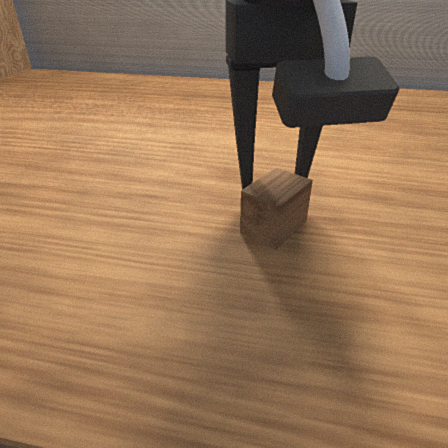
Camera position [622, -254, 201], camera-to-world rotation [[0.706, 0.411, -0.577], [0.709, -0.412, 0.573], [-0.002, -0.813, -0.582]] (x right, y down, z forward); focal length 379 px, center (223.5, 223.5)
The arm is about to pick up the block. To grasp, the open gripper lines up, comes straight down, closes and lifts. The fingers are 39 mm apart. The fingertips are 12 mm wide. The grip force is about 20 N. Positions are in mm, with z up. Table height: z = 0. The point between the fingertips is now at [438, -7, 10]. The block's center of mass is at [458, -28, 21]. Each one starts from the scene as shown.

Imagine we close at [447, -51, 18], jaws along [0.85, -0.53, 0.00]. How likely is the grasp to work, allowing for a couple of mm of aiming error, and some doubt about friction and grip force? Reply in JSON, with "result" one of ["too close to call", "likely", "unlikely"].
{"result": "unlikely"}

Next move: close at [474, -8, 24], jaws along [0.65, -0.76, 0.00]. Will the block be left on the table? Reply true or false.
true
